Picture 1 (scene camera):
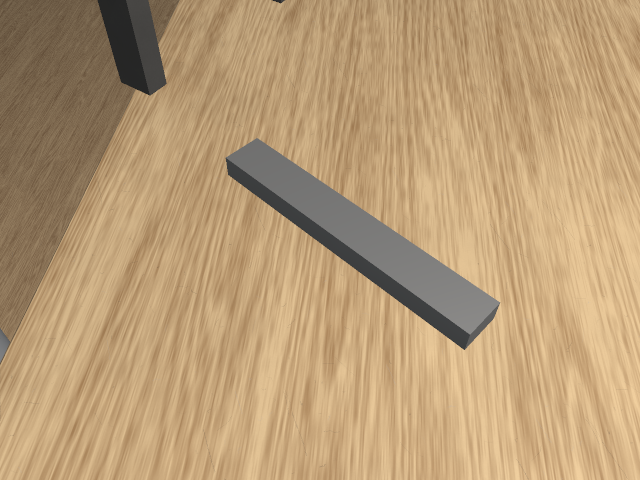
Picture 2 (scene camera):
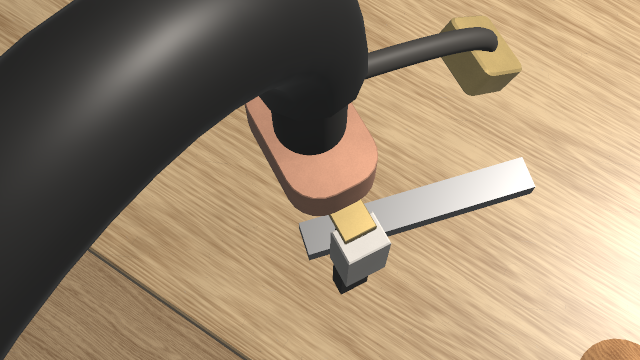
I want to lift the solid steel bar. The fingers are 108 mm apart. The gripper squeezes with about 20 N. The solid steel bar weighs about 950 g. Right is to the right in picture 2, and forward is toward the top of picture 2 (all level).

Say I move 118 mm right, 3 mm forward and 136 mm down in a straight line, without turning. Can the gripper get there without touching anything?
No.
